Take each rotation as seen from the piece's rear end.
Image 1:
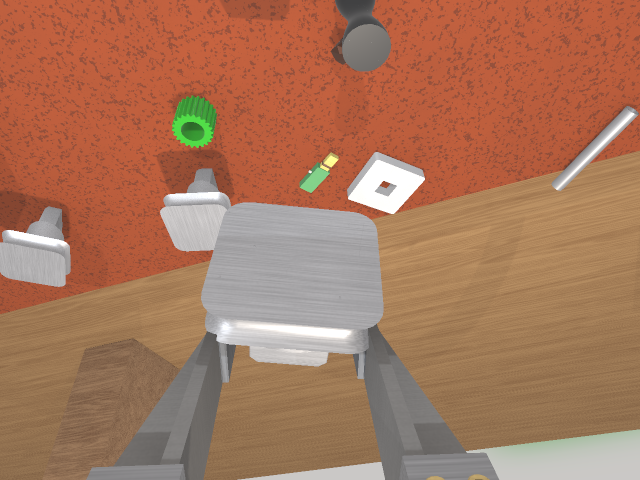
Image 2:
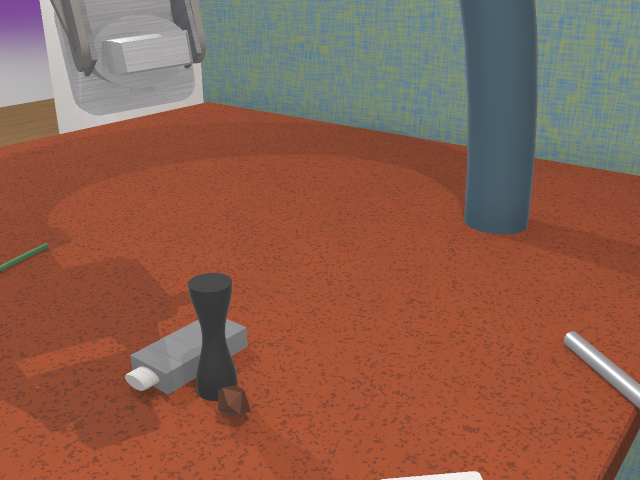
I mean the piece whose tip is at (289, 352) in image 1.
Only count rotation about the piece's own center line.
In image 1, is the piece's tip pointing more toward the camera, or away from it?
Away

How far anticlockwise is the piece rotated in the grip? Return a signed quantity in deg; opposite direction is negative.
-5
